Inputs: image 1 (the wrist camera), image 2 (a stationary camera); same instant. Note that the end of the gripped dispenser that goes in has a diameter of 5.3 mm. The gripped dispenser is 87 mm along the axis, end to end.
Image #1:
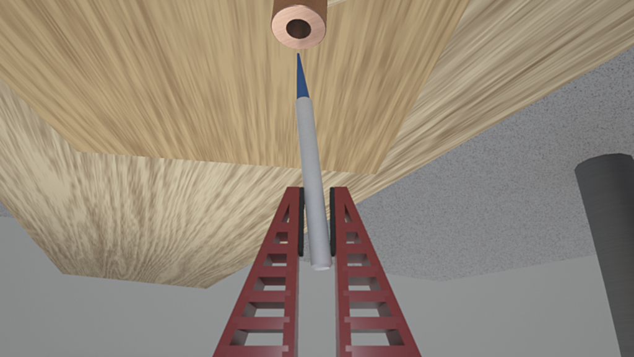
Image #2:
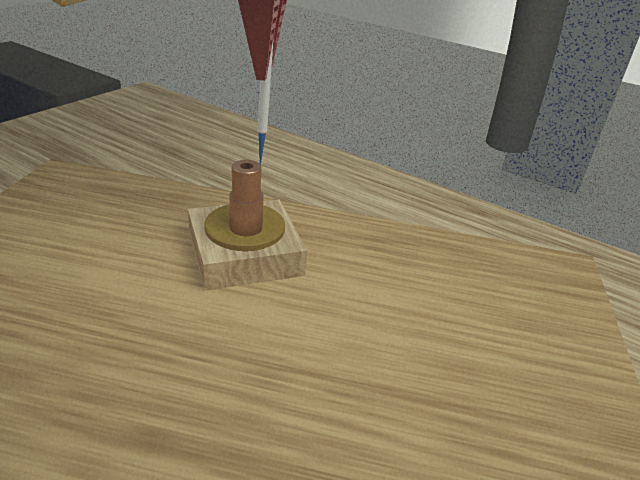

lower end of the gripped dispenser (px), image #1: [298, 53]
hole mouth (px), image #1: [298, 29]
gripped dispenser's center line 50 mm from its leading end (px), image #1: [310, 162]
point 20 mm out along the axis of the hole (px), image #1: [295, 69]
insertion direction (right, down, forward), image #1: [0.04, -0.91, 0.42]
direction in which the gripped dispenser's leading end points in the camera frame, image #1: [-0.11, -0.91, 0.41]
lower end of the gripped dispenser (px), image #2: [260, 164]
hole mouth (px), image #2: [246, 165]
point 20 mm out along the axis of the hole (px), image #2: [246, 140]
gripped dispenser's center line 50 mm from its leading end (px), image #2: [264, 94]
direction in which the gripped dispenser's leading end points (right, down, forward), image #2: [-0.11, 0.90, 0.43]
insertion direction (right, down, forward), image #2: [-0.08, 0.82, 0.56]
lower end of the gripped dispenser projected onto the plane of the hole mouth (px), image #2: [260, 168]
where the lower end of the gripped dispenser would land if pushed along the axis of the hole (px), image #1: [298, 48]

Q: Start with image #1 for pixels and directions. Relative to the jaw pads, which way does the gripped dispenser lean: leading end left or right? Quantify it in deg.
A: left, 6 degrees

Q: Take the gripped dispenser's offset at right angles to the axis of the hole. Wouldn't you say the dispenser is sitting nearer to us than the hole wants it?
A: No

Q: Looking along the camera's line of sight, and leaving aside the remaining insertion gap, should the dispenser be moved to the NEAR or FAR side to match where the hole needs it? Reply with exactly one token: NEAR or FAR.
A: NEAR
